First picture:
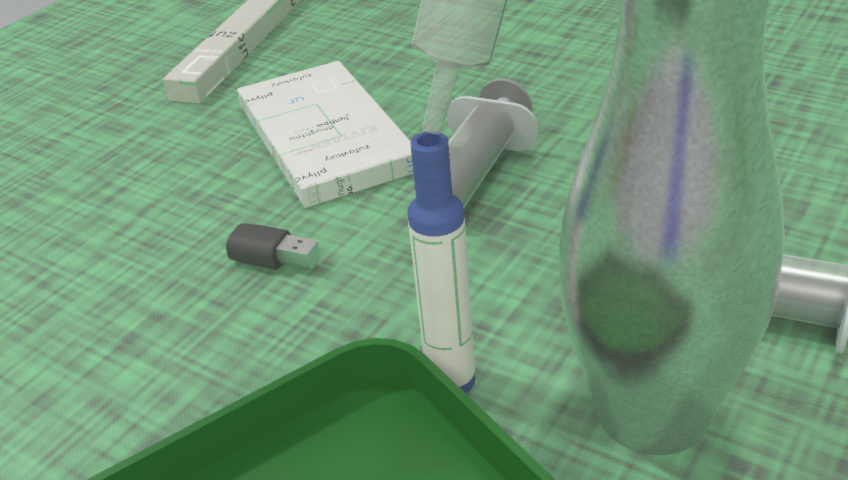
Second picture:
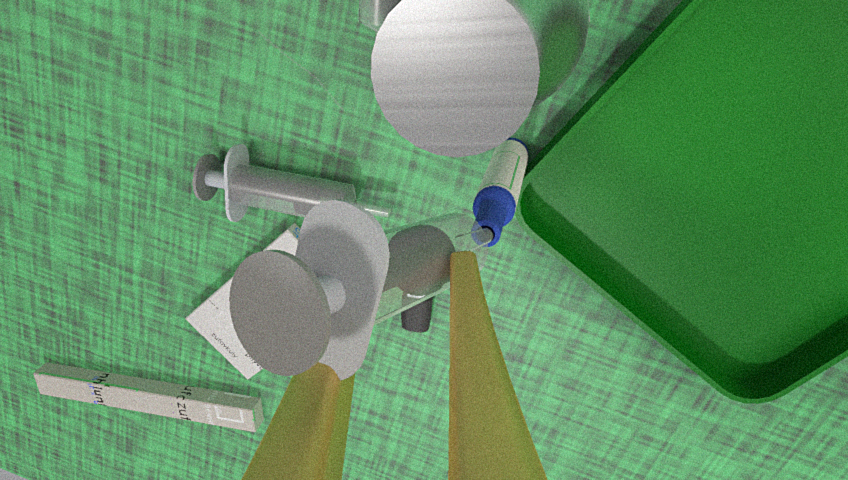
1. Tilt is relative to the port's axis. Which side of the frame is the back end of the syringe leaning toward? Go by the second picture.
Left
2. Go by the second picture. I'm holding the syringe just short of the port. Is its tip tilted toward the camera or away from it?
Away from the camera.
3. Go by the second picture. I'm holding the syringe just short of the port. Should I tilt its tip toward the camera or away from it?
Toward the camera.
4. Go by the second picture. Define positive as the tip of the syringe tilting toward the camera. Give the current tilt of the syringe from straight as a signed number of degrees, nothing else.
-9
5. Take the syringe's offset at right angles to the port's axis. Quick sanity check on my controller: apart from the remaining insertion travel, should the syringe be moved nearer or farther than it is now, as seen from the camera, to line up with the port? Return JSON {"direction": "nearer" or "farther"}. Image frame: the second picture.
{"direction": "farther"}
